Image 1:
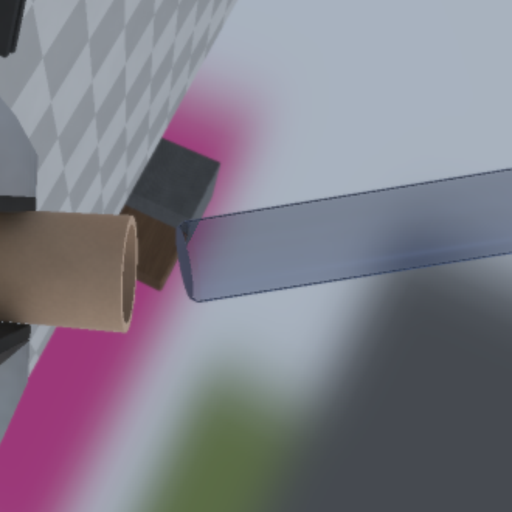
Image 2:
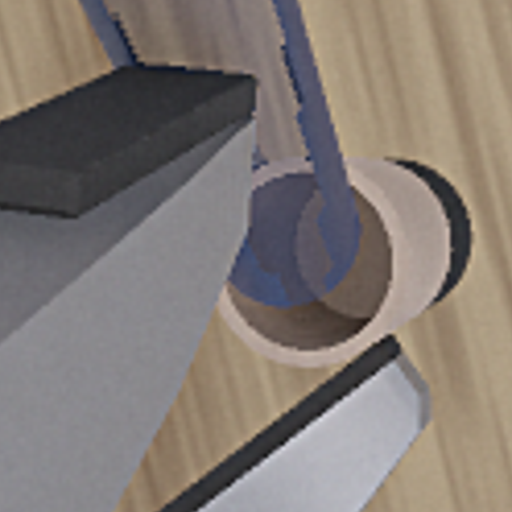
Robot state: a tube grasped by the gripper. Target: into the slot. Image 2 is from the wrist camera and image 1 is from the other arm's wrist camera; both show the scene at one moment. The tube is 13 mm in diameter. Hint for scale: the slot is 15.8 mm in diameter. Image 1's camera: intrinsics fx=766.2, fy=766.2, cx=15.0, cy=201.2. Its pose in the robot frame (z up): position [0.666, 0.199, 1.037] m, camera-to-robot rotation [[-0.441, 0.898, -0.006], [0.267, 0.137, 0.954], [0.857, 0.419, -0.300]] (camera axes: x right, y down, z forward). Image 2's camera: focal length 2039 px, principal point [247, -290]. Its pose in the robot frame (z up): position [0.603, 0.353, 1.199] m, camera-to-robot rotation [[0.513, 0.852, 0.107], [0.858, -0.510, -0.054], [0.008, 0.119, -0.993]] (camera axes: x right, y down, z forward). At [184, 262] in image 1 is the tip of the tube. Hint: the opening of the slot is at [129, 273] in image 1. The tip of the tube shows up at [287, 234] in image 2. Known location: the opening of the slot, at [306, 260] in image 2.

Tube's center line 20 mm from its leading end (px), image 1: [312, 242]
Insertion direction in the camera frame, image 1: [-0.96, -0.04, 0.28]
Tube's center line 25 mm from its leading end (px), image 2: [251, 144]
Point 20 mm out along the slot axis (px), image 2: [267, 271]
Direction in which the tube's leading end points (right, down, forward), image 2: [0.13, 0.50, 0.86]
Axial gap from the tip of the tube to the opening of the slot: 8 mm
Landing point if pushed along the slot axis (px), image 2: [302, 231]
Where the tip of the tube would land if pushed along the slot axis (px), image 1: [131, 259]

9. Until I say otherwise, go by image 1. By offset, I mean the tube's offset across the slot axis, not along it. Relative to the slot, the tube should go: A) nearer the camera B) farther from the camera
A

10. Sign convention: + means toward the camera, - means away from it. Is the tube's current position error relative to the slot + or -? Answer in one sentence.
The error is -.

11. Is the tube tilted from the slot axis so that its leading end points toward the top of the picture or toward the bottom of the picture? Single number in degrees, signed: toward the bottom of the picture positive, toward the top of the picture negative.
13

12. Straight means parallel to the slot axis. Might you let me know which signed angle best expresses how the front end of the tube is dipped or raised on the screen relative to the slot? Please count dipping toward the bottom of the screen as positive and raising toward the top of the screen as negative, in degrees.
+13°

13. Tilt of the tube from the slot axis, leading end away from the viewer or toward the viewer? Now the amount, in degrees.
12° toward

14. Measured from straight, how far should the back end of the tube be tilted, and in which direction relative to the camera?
12°, toward the camera

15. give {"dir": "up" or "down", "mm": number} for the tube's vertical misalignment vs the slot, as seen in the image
{"dir": "up", "mm": 2}

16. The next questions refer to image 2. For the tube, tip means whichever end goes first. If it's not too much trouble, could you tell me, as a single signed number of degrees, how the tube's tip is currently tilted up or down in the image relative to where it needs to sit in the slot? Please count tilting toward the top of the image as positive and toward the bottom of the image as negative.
-17°
